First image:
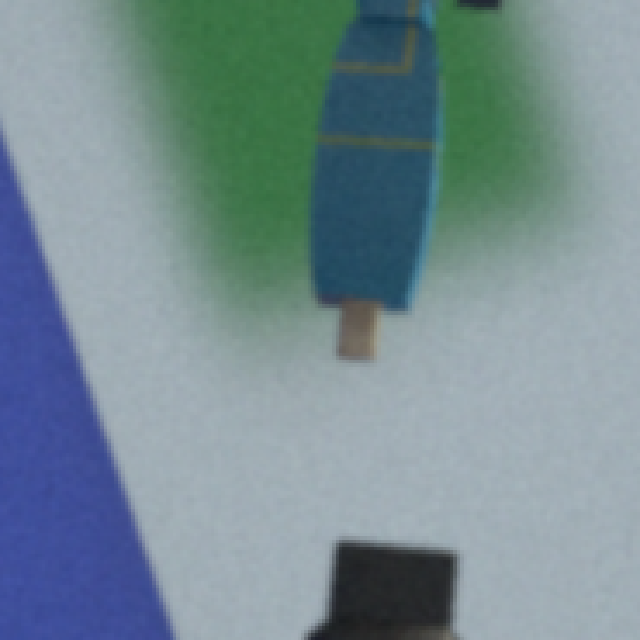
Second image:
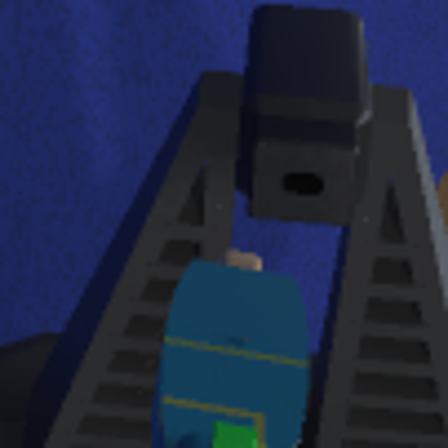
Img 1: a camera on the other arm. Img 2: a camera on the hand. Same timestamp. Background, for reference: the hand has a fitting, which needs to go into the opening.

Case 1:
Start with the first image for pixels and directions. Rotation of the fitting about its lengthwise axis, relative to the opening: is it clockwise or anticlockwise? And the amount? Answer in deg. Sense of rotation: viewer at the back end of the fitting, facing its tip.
Can't tell exactly from this view: somewhere between 20 degrees clockwise and 10 degrees anticlockwise. I'd look again from closer, or from another side.
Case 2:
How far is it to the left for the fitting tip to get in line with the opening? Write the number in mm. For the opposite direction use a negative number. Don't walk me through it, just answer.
-5.4
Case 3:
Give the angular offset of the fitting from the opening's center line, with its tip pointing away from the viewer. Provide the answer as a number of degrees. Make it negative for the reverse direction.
0
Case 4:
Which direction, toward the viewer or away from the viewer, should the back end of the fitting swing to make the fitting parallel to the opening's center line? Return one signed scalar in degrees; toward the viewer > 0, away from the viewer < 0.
0
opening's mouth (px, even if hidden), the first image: (396, 550)
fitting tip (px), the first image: (355, 358)
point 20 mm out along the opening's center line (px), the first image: (419, 327)
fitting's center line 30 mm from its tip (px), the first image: (389, 60)
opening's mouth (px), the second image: (303, 183)
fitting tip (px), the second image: (241, 260)
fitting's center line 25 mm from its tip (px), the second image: (227, 420)
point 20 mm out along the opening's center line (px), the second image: (302, 281)
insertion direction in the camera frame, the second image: [0.03, -0.25, 0.97]
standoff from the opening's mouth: 16.4 mm
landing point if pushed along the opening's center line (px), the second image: (247, 182)
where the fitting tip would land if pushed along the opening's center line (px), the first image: (334, 543)
